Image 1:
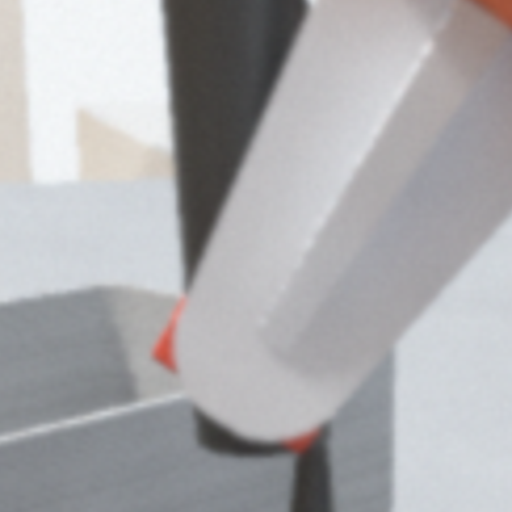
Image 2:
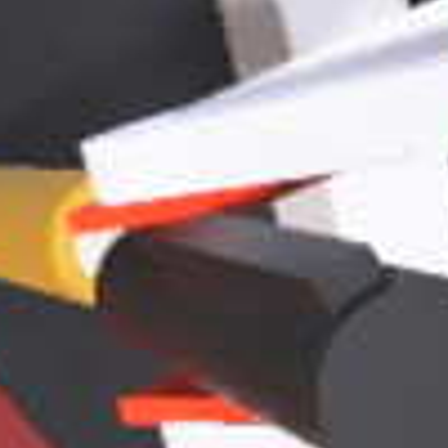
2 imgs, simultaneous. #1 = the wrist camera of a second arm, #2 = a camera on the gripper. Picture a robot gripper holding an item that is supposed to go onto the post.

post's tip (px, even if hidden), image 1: [312, 440]
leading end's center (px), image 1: [264, 438]
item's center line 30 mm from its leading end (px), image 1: [241, 92]
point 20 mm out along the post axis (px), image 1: [312, 216]
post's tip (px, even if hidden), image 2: [205, 252]
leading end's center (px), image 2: [165, 286]
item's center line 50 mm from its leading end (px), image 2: [432, 386]
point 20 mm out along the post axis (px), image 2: [305, 267]
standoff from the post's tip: 0.5 mm
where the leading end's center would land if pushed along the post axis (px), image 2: [163, 285]
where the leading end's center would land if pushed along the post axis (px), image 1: [264, 444]

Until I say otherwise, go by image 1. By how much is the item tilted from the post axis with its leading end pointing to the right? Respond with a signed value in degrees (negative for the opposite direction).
3.2

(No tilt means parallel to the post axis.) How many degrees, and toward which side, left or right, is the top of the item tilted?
3.2 degrees, left

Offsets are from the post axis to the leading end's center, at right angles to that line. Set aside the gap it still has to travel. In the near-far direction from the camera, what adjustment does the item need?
Move it farther from the camera.

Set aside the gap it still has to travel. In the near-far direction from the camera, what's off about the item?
It's too near the camera.

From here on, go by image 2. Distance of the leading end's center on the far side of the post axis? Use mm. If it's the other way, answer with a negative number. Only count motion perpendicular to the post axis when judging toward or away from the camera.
-2.9

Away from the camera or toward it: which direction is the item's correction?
Away from the camera.
